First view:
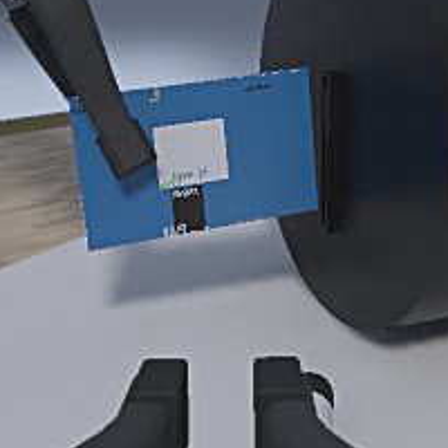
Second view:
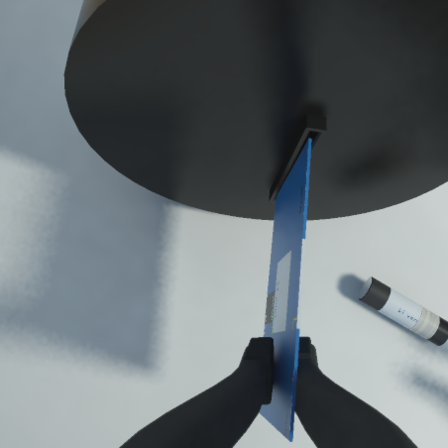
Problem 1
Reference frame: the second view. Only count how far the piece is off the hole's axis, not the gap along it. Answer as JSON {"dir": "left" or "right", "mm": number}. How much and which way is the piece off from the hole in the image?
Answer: {"dir": "left", "mm": 1.0}

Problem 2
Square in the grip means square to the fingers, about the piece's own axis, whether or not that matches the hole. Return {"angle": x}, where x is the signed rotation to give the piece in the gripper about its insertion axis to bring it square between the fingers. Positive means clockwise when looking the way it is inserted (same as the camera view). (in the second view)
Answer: {"angle": -14.3}

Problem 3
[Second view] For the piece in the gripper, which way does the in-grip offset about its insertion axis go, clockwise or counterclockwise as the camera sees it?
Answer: clockwise

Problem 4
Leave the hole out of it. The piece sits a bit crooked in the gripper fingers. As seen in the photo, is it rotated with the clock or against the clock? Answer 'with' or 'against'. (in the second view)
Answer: with

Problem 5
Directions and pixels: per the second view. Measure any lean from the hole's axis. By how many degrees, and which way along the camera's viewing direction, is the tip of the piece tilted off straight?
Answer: 3.5° toward the camera

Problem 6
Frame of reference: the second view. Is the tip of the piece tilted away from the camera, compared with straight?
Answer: No

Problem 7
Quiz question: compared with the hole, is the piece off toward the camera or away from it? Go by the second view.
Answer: Toward it

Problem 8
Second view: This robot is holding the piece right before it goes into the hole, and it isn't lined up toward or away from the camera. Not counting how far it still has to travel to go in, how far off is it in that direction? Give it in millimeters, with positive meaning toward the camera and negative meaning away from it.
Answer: +5.5 mm

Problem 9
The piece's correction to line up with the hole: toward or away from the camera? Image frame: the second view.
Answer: Away

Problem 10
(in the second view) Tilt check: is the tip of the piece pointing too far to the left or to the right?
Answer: right
